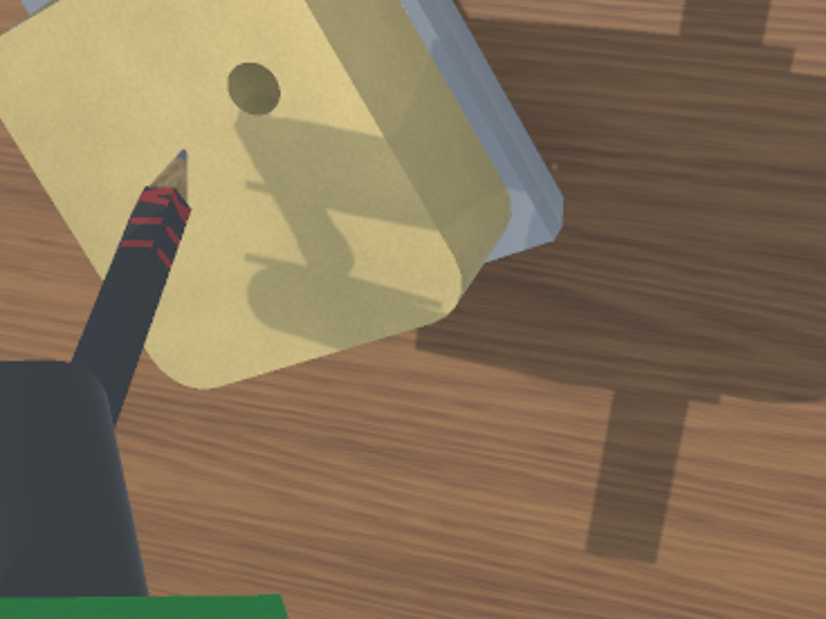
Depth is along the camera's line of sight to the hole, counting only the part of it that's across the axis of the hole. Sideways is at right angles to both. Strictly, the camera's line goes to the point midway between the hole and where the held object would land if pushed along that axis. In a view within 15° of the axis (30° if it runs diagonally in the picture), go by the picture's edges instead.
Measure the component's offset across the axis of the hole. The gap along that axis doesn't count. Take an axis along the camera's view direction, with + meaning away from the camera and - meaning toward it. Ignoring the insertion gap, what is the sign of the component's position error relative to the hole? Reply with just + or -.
-
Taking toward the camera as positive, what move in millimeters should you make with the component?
-3 mm
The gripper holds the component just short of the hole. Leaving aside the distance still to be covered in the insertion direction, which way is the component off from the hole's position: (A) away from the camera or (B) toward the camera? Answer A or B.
B
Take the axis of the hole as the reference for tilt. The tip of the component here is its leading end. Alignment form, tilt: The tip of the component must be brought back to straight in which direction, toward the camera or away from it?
The tip must be brought back 9° toward the camera.
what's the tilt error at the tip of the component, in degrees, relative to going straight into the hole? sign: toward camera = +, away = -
-9°
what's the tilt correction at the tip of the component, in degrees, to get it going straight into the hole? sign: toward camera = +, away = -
+9°
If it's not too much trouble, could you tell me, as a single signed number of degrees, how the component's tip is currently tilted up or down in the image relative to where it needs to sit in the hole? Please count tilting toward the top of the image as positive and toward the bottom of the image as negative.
+14°
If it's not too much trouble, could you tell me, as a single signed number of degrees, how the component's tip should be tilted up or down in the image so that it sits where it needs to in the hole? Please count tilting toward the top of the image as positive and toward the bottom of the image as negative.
-14°
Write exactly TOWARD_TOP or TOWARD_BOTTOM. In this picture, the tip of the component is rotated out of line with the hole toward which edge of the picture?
TOWARD_TOP
